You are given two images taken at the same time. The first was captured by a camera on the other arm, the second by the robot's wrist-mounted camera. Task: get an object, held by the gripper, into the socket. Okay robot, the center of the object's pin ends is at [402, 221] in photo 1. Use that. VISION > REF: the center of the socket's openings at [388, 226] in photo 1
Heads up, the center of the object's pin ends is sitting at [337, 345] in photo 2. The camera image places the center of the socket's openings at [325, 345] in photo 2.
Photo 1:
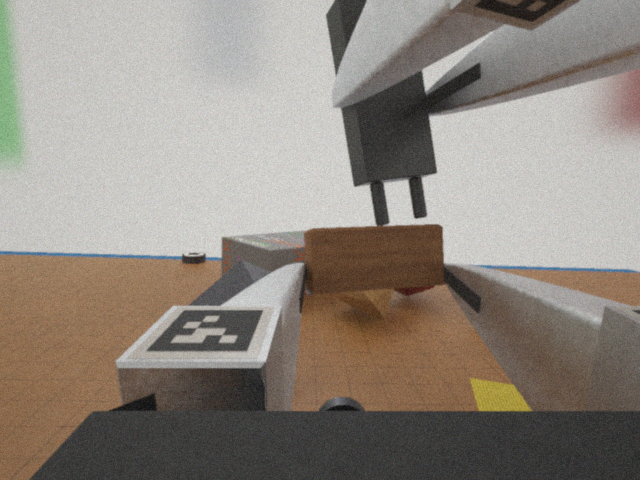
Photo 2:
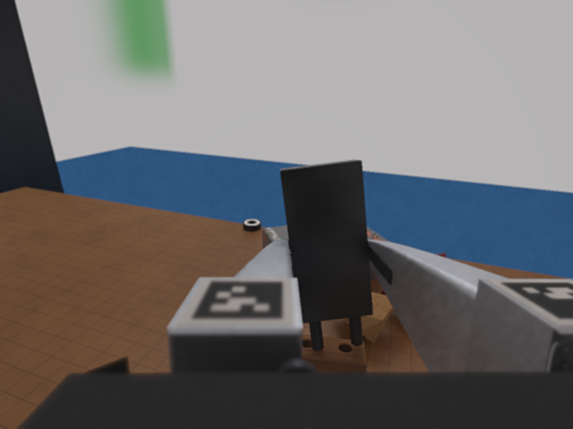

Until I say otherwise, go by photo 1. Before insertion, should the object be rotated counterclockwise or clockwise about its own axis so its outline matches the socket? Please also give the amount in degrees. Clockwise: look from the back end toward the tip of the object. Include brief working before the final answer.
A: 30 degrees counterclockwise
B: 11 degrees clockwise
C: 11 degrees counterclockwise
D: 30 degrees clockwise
Across its tip, its midline runs from [377, 226] to [426, 217]
Matched to the socket, that would run from [374, 226] to [429, 216]
So it's rolled about 11° counterclockwise
=> B
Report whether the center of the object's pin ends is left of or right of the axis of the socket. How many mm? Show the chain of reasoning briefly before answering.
Tip at [402, 221], socket at [388, 226]
Gap along the axis ≈ 1.6 mm
Pushed straight in, it lands at [402, 225]
Its miss has a component of 14.5 px right
Scale that way ≈ 2.7 px/mm
Offset = 14.5 / 2.7 = 5.4 mm
=> 5.4 mm right
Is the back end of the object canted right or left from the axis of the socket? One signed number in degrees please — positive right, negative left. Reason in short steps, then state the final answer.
Tip at [402, 221]
30 mm back along its center line: [389, 141]
If it were straight, that would be at [399, 141]
The difference has a component of 9.3 px left
At about 2.73 px/mm, that's 9.3 / 2.73 = 3.4 mm
Its back end leans asin(3.4 / 30) = 7° that way, so its tip points right
=> -7
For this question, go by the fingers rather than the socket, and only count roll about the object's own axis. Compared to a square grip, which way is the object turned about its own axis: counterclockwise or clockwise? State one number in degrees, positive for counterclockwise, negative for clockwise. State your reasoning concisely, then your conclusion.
Across its tip, its midline runs from [377, 226] to [426, 217]
Square in the fingers, that would run from [377, 226] to [426, 217]
So it's rolled about 0°
=> 0
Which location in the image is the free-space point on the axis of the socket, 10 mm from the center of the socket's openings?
[386, 200]
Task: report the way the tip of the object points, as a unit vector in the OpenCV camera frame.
[0.17, 0.98, 0.06]
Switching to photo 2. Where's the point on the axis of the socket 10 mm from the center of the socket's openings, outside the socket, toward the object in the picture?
[326, 325]
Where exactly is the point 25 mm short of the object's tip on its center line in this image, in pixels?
[332, 293]
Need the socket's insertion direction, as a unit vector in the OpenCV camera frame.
[-0.01, 0.98, 0.22]
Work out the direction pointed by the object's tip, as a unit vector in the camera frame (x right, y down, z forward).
[0.12, 0.97, 0.22]
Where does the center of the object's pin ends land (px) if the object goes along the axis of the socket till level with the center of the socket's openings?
[337, 348]
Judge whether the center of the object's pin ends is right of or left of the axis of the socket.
Right
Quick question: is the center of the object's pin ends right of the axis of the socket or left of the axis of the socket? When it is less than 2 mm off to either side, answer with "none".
Right
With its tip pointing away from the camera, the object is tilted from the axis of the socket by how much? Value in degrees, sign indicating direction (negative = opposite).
1
